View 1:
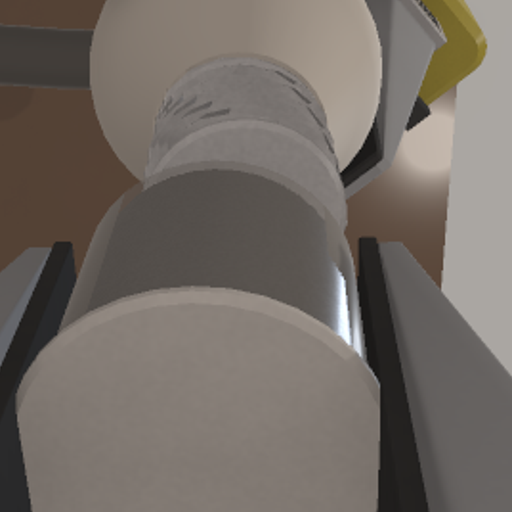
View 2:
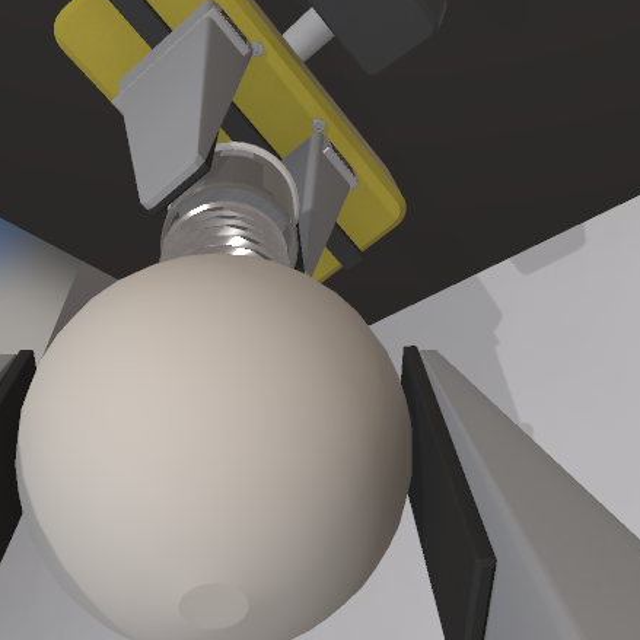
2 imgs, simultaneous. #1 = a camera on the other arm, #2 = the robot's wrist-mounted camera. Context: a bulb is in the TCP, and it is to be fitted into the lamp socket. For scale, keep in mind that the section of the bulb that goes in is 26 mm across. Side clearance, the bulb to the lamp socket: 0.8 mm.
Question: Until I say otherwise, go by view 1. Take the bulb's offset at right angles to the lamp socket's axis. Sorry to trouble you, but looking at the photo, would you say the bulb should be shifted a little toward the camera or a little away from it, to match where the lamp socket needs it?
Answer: away

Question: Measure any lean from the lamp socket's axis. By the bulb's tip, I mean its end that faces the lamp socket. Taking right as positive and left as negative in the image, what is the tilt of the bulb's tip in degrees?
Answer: 3°

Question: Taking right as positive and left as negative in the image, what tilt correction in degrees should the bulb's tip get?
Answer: -3°

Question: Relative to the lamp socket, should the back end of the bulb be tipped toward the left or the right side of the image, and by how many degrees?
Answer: Toward the right side, 3 degrees

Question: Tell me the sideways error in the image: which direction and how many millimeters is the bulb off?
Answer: Right, 2.2 mm

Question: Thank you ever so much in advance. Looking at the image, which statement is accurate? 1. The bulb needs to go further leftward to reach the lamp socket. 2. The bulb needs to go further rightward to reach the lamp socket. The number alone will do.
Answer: 1
